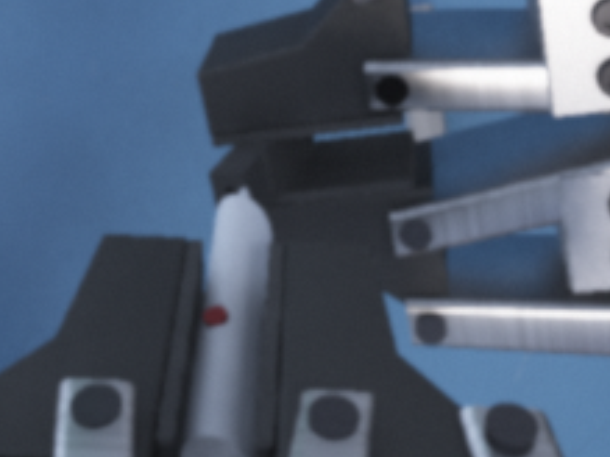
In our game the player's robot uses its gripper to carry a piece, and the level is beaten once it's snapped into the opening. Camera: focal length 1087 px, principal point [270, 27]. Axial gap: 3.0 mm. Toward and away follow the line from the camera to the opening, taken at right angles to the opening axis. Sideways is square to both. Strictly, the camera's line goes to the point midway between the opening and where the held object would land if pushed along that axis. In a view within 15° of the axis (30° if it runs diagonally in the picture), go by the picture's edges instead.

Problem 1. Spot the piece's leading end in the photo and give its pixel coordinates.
[247, 199]
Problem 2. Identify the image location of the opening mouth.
[231, 200]
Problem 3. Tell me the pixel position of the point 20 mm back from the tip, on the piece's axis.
[235, 315]
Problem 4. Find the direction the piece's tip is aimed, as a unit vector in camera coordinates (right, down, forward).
[0.05, -0.50, 0.86]
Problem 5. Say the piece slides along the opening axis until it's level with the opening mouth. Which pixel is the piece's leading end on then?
[256, 187]
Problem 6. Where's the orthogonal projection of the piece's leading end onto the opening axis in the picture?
[221, 212]
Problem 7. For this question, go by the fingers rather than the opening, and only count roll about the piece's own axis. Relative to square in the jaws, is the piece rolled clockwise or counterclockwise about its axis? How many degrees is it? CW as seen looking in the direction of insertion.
Unclear from this view: somewhere between 2 degrees clockwise and 27 degrees counterclockwise. I'd look again from closer, or from another side.
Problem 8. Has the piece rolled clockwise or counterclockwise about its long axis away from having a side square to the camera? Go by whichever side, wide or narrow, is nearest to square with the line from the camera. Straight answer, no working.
Counterclockwise
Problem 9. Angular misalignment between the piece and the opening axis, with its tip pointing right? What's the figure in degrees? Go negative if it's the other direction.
-20
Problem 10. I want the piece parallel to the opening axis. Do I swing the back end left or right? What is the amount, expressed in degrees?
20 degrees left
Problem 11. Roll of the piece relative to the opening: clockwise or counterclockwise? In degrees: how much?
Unclear from this view: somewhere between 7 degrees clockwise and 22 degrees counterclockwise. I'd look again from closer, or from another side.
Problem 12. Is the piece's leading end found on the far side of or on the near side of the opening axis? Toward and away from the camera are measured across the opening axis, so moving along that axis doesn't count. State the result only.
Near side
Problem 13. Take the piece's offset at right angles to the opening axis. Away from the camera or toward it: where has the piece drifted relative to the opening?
Toward it
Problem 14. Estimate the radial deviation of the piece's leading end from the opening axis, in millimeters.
4.6
